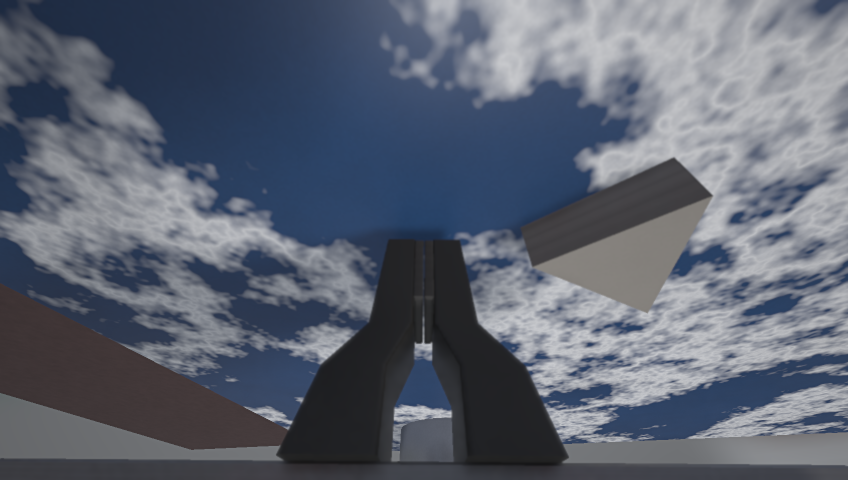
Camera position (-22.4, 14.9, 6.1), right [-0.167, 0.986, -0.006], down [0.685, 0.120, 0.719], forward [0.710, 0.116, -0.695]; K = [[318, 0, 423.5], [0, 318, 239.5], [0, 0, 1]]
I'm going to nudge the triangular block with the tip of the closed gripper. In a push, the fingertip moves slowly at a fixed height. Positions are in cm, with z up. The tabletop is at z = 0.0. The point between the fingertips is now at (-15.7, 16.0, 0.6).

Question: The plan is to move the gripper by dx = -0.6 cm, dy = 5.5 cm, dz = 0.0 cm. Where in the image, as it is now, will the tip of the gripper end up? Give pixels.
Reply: (619, 275)

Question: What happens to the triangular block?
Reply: It slides, and turns counterclockwise by about 15° (seen from above).

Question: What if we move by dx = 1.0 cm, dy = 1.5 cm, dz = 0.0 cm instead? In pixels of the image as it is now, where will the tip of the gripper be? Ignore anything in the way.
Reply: (467, 293)

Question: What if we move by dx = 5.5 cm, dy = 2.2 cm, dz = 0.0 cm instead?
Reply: (455, 356)
